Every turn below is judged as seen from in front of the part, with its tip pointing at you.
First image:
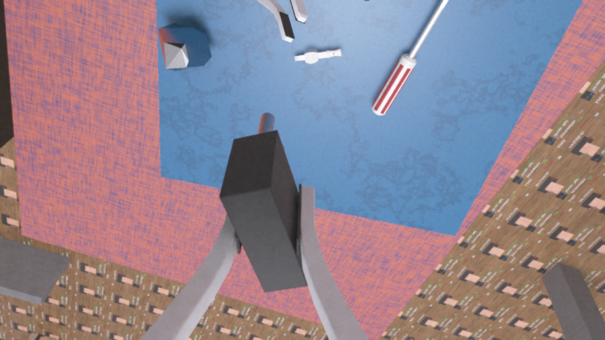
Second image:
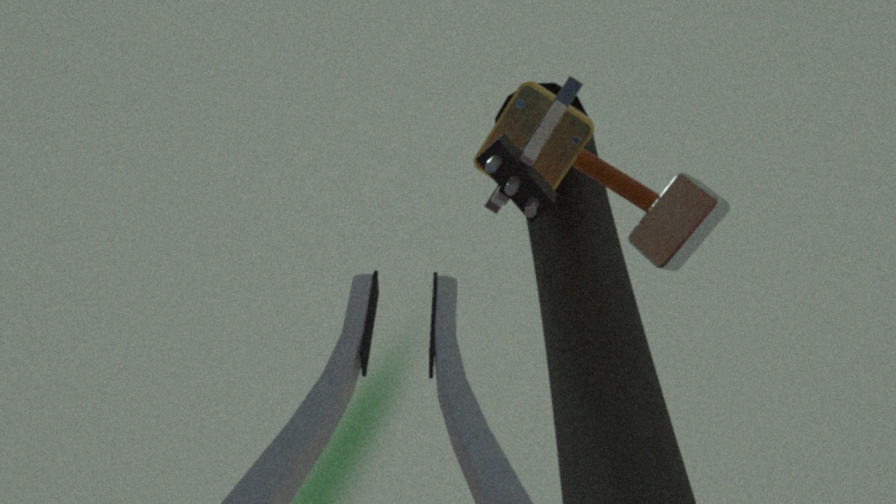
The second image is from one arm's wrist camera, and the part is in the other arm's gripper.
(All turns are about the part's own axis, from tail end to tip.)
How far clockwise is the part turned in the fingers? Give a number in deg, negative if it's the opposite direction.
16
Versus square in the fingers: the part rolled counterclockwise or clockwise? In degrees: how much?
clockwise, 16°
